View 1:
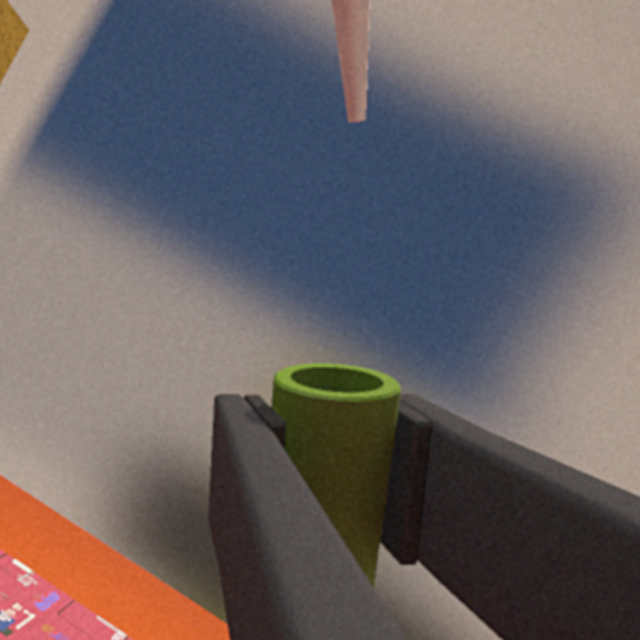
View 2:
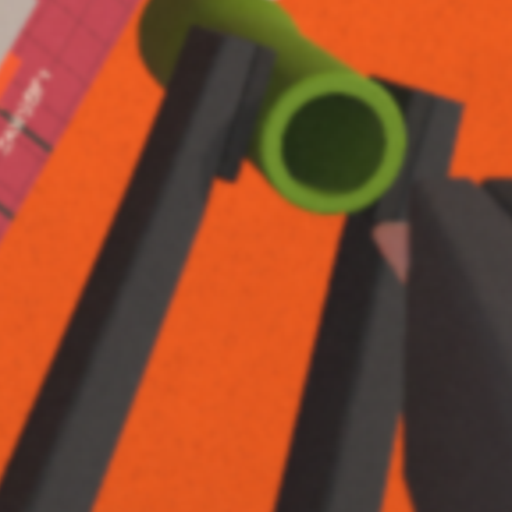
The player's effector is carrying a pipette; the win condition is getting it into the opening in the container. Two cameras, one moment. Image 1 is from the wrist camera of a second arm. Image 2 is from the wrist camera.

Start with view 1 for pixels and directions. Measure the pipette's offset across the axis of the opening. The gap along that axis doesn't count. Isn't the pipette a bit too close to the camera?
Yes
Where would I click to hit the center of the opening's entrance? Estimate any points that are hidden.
(336, 379)
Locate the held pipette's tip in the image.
(357, 121)
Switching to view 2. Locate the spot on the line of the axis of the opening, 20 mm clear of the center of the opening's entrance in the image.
(378, 182)
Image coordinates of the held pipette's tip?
(383, 234)
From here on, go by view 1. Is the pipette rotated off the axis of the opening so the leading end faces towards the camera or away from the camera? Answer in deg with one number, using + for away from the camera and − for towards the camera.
-4
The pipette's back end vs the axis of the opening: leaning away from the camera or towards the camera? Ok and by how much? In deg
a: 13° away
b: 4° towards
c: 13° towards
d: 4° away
d
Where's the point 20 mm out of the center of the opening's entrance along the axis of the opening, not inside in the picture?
(352, 228)
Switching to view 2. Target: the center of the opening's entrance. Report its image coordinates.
(333, 145)
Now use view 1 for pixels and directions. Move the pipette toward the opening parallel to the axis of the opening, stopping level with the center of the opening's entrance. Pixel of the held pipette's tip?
(328, 385)
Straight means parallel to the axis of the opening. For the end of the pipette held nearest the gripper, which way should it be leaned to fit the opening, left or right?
right
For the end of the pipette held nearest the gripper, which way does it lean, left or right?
left
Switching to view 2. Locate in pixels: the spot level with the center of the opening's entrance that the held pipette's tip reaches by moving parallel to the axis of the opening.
(309, 165)
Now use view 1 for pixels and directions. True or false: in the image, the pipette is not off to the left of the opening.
False
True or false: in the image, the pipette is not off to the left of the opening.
False
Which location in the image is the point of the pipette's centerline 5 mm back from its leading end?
(354, 77)
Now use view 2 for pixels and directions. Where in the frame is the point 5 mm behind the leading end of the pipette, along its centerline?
(392, 238)
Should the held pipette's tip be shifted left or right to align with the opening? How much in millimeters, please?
Right, 3 mm
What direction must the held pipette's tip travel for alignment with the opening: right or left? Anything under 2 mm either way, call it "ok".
Right
